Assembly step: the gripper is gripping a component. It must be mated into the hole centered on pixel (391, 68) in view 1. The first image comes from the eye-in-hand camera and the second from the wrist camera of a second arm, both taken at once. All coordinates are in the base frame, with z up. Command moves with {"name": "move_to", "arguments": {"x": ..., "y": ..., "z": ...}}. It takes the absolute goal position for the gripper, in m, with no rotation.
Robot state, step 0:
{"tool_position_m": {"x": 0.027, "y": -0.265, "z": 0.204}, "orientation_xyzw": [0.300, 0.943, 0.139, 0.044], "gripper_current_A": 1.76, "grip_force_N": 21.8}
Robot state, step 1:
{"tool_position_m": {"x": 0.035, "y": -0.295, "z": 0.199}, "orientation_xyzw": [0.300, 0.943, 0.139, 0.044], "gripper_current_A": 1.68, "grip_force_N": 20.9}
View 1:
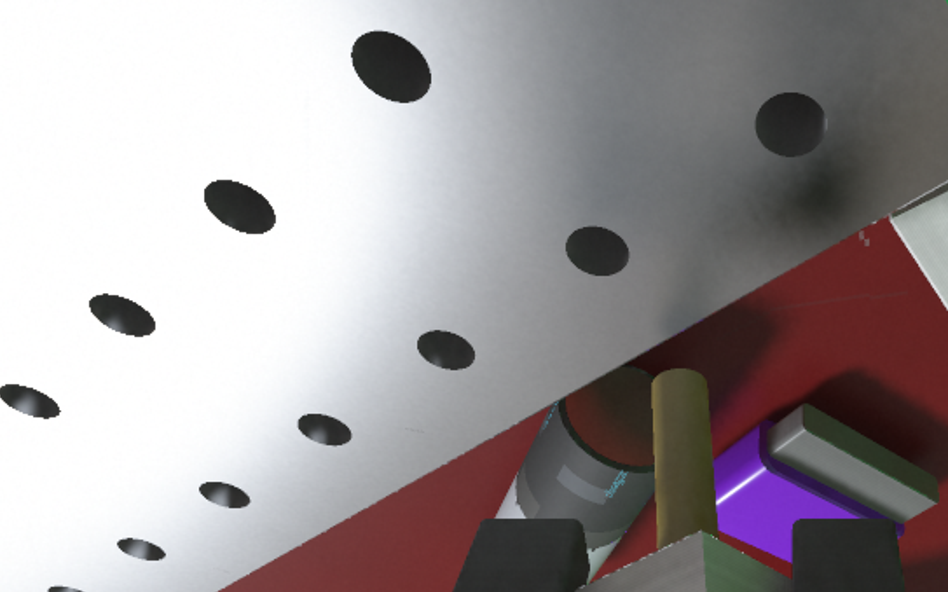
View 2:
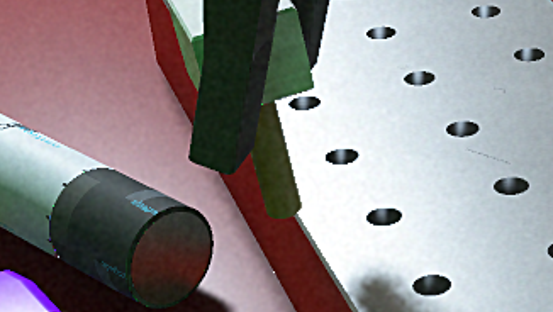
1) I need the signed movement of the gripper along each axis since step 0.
{"x": 0.008, "y": -0.030, "z": -0.005}
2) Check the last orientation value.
[0.300, 0.943, 0.139, 0.044]
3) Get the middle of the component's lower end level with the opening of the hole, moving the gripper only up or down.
{"name": "move_to", "arguments": {"x": 0.035, "y": -0.295, "z": 0.194}}
